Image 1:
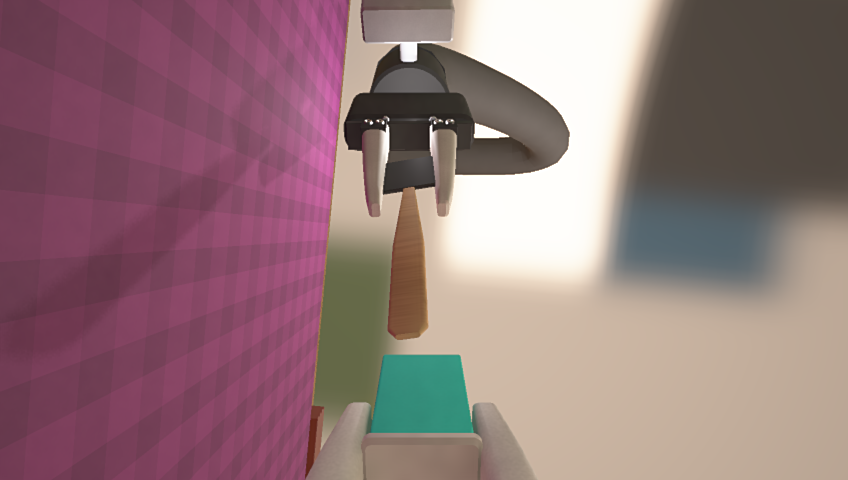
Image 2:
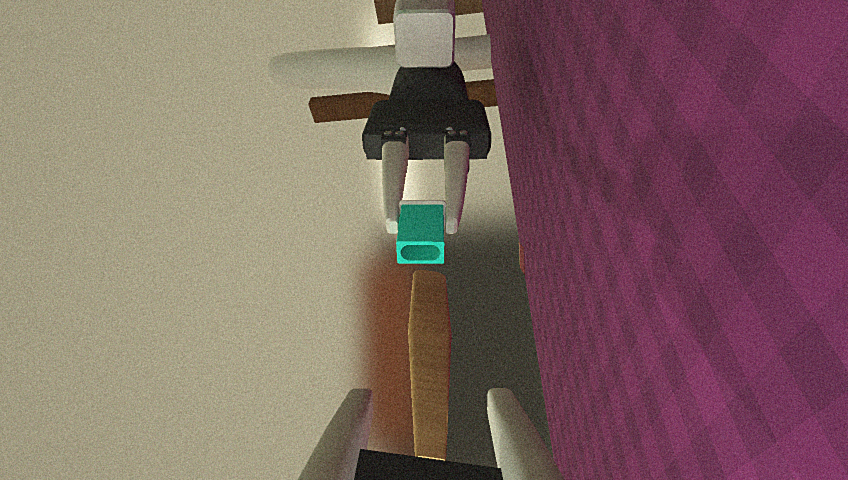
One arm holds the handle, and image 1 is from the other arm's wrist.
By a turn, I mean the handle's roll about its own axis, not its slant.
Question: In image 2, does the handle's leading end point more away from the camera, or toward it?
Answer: away
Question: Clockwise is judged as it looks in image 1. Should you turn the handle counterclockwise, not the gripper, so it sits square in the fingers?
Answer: no
